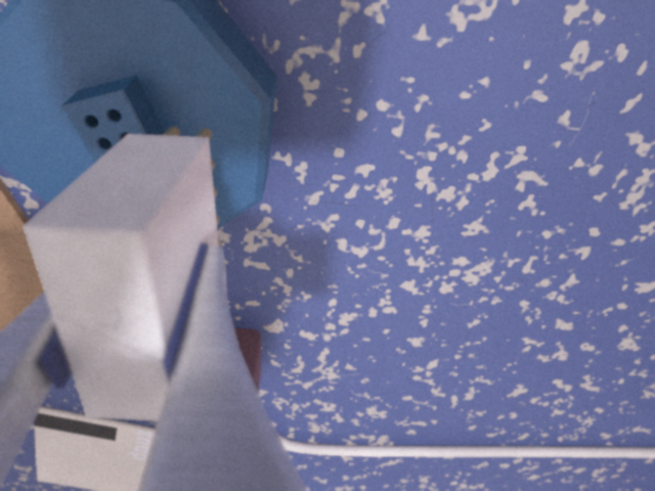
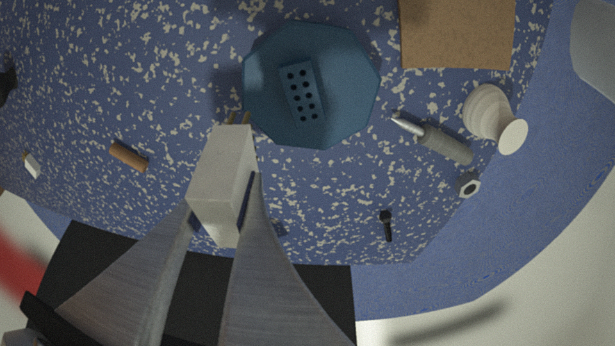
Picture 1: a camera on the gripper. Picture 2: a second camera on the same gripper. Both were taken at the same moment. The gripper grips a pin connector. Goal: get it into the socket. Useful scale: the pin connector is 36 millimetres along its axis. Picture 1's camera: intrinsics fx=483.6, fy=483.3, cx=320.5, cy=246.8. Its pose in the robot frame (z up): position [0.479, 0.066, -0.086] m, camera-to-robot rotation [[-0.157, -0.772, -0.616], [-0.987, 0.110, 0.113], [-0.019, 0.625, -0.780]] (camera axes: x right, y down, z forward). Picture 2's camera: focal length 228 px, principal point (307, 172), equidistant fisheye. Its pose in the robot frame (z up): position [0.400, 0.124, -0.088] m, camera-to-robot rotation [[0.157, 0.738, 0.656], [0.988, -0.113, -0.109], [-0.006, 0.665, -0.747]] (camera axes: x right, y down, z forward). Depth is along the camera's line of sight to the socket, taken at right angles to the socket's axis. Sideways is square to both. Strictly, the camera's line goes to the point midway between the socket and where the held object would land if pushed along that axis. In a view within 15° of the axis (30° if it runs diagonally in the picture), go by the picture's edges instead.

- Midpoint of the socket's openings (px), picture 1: (127, 162)
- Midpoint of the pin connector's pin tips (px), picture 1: (196, 191)
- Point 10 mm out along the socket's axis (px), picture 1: (110, 187)
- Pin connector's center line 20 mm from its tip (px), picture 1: (159, 255)
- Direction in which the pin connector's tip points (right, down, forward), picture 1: [0.03, -0.53, 0.85]
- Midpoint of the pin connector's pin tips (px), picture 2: (245, 137)
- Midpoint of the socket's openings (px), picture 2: (302, 97)
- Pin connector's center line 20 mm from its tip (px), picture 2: (233, 180)
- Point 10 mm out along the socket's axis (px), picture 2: (302, 107)
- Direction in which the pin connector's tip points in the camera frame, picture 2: [-0.01, -0.75, 0.66]
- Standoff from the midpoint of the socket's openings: 20.8 mm
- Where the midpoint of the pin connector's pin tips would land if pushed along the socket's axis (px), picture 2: (256, 111)
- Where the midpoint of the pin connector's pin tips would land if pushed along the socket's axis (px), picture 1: (219, 136)
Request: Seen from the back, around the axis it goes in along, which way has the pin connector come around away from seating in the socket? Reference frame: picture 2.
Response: Clockwise
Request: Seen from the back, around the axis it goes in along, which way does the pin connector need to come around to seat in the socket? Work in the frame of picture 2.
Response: Counterclockwise
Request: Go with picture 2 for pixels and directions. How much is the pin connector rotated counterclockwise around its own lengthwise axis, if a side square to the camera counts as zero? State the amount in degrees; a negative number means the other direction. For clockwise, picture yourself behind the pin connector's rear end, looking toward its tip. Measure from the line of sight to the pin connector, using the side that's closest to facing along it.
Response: 21.5
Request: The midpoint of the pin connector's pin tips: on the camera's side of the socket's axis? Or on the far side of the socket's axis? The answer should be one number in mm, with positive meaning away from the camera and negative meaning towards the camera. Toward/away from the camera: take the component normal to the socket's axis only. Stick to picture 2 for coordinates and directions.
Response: 12.0
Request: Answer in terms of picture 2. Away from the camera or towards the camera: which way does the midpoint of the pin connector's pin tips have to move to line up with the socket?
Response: Towards
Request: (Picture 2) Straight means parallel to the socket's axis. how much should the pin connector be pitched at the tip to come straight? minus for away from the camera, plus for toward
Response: -6.4°
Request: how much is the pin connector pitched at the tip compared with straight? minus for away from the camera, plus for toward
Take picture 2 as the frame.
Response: +6.4°
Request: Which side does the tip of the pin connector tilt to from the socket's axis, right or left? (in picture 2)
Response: Left
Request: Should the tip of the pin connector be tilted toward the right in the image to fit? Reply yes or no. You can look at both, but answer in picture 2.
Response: yes
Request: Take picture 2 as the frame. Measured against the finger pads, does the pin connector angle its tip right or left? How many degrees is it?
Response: 1.4 degrees left
